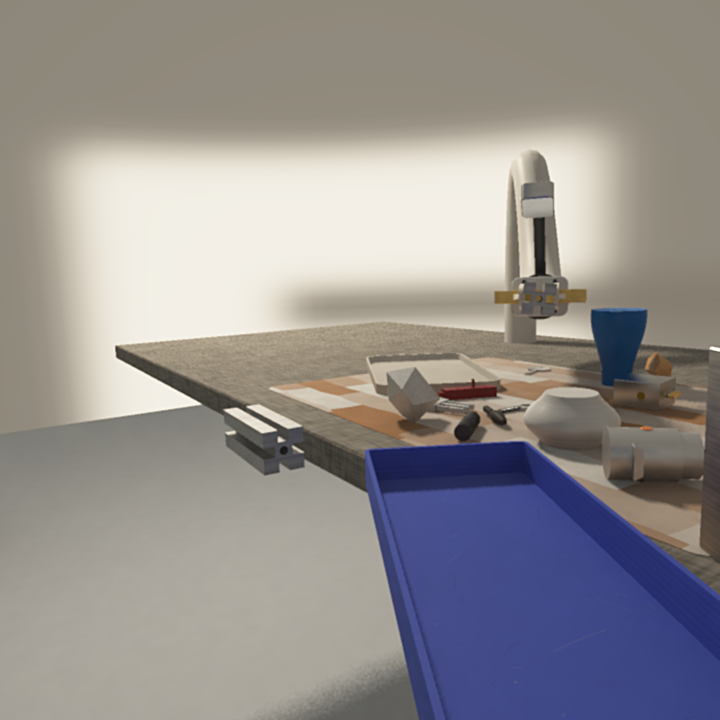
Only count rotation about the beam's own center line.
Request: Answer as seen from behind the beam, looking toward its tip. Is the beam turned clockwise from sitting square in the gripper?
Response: no
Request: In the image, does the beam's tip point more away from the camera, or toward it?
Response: toward
